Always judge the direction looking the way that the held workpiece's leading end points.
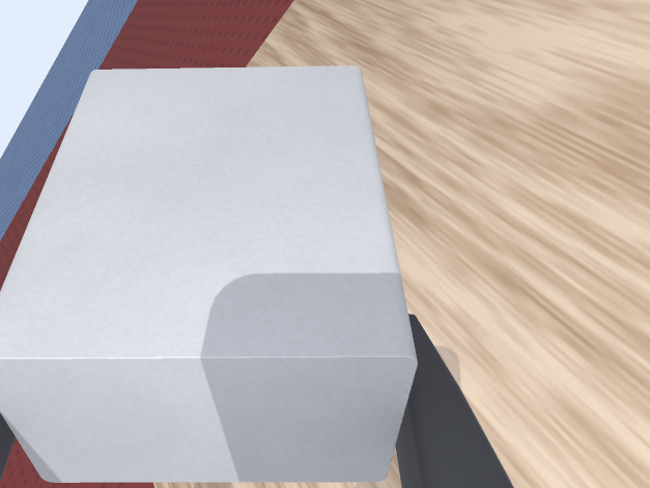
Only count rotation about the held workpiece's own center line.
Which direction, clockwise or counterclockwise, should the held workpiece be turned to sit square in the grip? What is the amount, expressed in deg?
2 degrees clockwise
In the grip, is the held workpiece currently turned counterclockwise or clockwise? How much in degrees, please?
2 degrees counterclockwise
